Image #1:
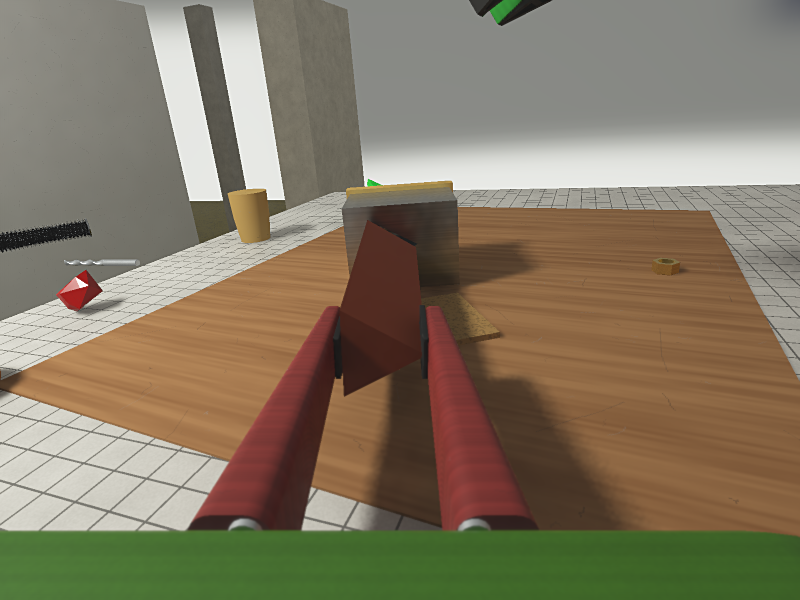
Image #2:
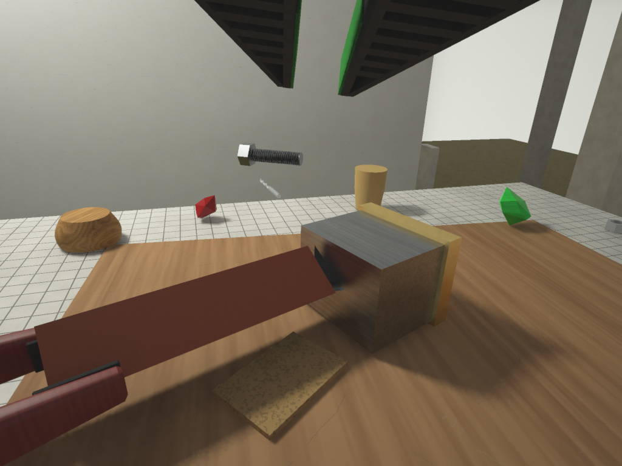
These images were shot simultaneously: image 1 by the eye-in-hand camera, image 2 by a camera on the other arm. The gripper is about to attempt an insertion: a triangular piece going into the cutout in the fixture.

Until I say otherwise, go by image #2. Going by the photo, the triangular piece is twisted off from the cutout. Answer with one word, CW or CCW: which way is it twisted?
CW
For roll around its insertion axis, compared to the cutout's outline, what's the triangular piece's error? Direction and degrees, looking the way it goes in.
Clockwise 4°
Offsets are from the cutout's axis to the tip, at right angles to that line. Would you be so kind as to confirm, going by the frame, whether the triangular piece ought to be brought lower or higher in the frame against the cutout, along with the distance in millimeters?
Lower, 1 mm
